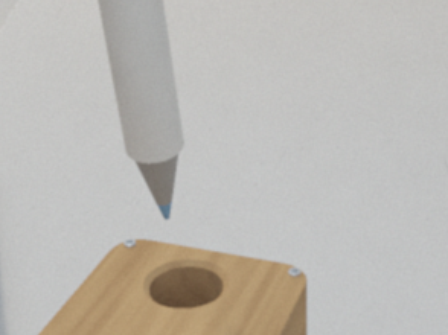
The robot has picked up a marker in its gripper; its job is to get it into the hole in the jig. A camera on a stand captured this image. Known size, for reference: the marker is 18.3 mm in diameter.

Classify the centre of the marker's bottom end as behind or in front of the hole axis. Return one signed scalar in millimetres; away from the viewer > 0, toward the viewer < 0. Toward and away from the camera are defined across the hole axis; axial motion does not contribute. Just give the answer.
4

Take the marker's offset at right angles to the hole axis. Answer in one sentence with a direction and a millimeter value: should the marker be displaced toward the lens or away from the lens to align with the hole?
It should be displaced 4 mm toward the lens.

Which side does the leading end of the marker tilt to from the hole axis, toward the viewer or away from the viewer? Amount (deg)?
Away, 8°

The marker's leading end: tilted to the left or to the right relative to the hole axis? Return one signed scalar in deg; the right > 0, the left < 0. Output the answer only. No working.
5

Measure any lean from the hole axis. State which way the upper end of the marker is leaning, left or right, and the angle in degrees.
Left, 5 degrees
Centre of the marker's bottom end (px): (166, 217)
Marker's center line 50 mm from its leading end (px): (145, 88)
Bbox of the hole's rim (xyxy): [148, 262, 223, 305]
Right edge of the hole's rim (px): (223, 280)
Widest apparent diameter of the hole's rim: 75 px
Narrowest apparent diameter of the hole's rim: 43 px
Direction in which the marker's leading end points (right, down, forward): [0.07, 0.84, 0.54]
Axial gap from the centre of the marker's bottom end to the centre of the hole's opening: 23 mm
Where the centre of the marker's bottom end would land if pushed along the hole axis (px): (170, 277)
